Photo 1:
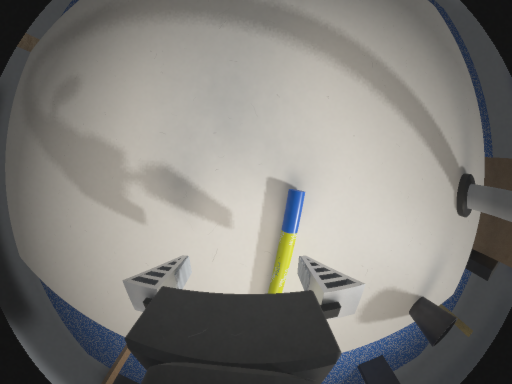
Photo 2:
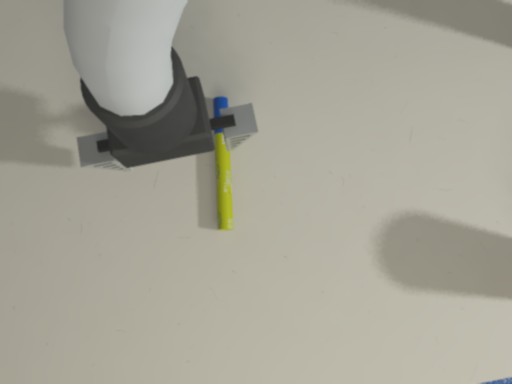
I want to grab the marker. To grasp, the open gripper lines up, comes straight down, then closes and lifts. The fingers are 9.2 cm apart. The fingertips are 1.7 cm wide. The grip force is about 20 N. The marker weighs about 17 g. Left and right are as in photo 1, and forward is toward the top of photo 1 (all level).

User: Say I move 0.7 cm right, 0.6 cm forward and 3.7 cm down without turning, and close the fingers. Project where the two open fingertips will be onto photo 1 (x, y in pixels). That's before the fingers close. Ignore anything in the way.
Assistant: [208, 242] and [297, 241]

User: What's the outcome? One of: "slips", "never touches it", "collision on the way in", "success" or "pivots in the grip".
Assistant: success

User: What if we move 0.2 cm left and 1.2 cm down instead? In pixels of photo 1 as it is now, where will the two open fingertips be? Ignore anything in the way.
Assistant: [192, 257] and [292, 258]

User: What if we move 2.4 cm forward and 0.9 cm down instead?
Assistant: [190, 235] and [297, 235]

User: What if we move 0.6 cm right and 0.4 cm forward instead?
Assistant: [196, 261] and [305, 260]

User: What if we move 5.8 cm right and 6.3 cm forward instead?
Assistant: [257, 192] and [365, 191]

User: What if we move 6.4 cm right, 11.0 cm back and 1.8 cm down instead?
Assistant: [261, 329] and [332, 321]

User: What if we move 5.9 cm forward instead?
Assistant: [183, 197] and [303, 196]

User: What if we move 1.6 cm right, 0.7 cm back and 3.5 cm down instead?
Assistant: [216, 254] and [304, 252]

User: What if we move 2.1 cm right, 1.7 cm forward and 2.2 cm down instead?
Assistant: [217, 238] and [315, 235]
